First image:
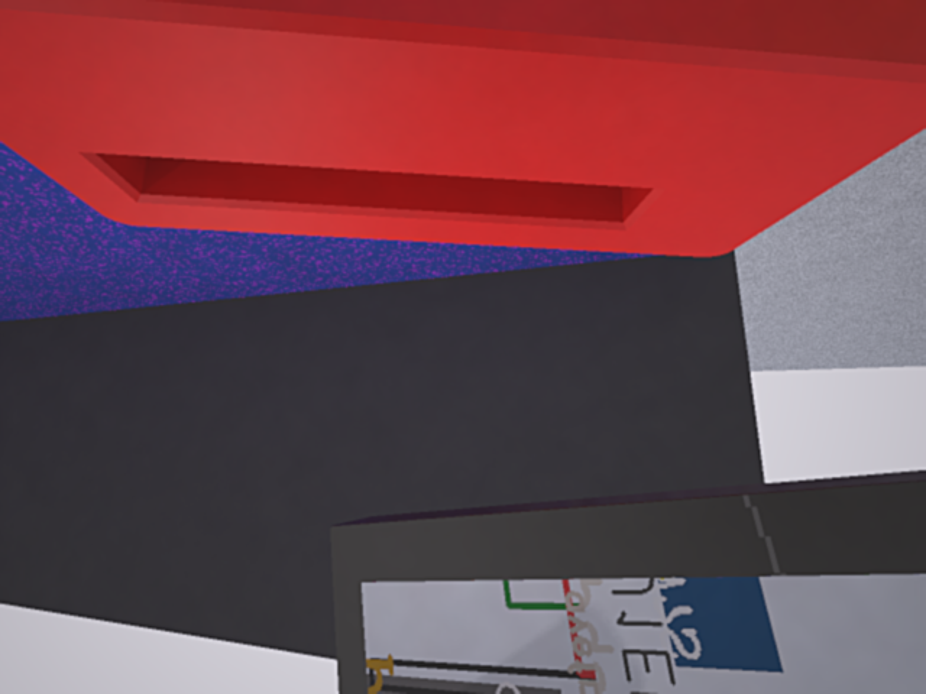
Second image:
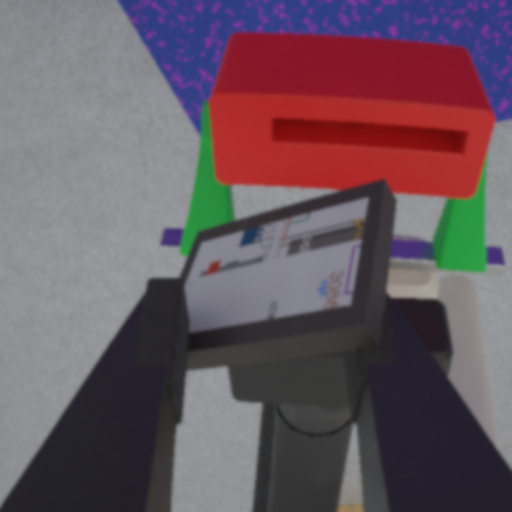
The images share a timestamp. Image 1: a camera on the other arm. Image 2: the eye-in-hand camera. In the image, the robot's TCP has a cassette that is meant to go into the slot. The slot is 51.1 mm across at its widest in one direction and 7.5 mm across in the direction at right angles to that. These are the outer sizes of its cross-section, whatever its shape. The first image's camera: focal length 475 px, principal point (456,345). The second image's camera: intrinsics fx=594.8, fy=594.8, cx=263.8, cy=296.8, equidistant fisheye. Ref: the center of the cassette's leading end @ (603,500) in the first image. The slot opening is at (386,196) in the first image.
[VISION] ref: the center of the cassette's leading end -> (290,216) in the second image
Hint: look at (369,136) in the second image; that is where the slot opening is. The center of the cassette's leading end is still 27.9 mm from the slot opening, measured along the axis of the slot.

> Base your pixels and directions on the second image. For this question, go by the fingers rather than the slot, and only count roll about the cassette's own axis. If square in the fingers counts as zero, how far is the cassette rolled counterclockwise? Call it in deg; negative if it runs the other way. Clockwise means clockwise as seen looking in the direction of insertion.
31

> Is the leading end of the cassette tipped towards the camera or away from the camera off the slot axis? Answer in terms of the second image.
towards

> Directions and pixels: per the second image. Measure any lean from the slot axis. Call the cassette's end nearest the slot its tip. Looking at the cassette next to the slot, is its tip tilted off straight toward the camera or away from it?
Its tip is tilted off toward the camera.

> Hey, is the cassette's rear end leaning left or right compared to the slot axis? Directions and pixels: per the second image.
left

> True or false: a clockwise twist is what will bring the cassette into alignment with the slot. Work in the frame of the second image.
True

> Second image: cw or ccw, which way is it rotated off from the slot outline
ccw

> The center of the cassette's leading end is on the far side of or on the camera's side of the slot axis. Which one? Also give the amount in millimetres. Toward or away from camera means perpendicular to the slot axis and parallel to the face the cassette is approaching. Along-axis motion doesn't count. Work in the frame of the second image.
3.2 mm to the far side

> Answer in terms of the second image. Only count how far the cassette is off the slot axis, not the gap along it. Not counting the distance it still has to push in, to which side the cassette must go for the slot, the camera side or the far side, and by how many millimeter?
To the camera side, 3.2 mm.

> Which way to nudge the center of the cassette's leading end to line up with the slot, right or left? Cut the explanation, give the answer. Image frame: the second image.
right
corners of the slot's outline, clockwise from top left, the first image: (90,156), (656,192), (623,227), (139,199)
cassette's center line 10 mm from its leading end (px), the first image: (629,640)
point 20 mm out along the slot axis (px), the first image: (374,398)
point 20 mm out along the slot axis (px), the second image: (373,184)
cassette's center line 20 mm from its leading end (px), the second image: (271,282)
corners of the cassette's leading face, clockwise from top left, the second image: (197,231), (385,177), (397,200), (212,248)
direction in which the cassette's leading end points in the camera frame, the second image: [0.22, -0.78, 0.58]
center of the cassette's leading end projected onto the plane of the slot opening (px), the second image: (295,145)
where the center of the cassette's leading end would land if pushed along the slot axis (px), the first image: (591,184)
